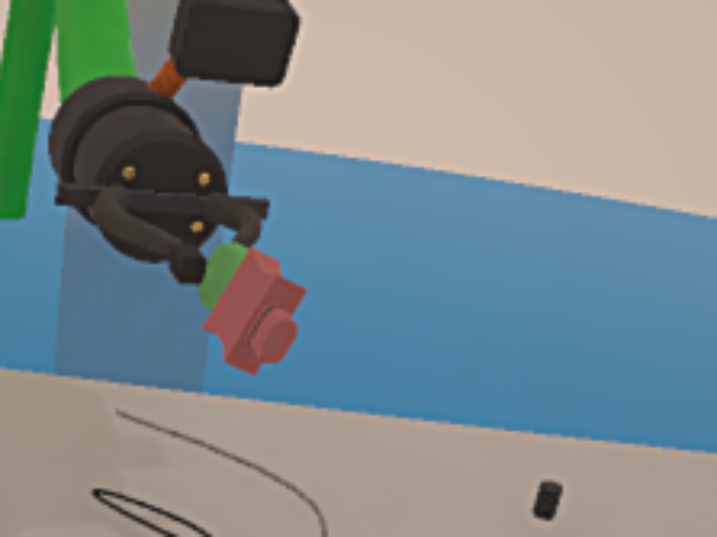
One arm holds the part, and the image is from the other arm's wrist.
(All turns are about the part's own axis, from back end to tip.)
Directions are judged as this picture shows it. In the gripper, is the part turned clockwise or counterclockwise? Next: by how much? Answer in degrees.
clockwise, 23°
